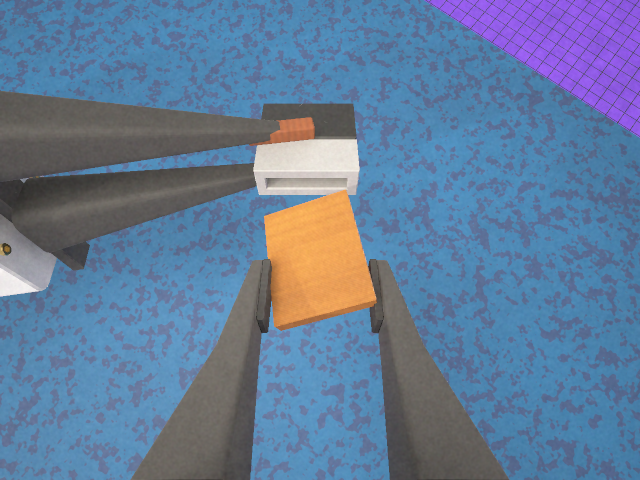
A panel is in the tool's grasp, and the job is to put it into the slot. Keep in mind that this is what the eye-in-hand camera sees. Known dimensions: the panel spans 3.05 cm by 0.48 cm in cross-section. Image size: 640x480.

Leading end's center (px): x=306, y=206
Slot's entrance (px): x=307, y=183
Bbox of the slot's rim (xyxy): [265, 178, 347, 188]
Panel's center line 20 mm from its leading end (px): x=314, y=254
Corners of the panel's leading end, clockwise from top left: x=264, y=215, x=345, y=188, x=348, y=197, x=269, y=222
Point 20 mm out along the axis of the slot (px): x=305, y=225
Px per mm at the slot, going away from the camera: 1.8
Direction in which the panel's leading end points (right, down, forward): [-0.16, -0.83, 0.54]
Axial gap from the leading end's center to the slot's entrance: 14.1 mm
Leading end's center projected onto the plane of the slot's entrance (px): x=307, y=177

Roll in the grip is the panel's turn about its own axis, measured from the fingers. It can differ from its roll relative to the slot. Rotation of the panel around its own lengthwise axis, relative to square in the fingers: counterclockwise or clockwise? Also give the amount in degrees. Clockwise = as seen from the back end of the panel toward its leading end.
Counterclockwise, 17°

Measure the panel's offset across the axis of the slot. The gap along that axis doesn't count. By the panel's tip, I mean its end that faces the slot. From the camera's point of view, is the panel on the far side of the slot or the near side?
The near side

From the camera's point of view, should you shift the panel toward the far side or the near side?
The far side

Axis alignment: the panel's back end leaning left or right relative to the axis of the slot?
Right

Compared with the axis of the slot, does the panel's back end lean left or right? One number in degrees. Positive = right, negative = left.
9

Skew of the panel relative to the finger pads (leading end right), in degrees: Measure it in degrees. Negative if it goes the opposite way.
-9

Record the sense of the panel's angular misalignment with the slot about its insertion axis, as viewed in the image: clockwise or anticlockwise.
anticlockwise
